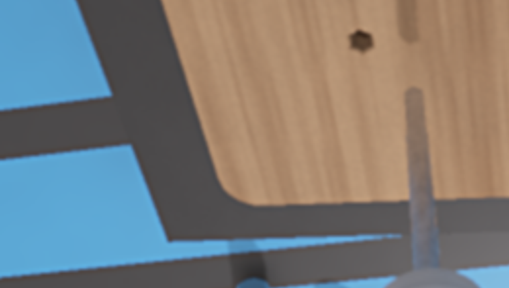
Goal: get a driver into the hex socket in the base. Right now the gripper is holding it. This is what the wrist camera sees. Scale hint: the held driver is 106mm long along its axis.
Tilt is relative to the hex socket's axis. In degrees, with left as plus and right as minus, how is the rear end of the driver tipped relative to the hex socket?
-7°
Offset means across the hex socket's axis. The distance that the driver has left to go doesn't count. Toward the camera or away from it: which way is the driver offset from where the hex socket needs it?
Away
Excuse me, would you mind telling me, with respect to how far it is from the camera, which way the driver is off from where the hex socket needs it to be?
Too far from the camera
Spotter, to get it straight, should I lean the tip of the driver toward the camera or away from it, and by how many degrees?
Toward the camera, 2°
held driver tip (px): [413, 94]
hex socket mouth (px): [360, 41]
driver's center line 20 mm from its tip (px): [420, 183]
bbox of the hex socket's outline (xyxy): [348, 30, 373, 52]
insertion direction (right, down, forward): [0.04, -0.68, 0.74]
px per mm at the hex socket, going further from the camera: 5.9
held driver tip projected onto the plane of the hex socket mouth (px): [415, 80]
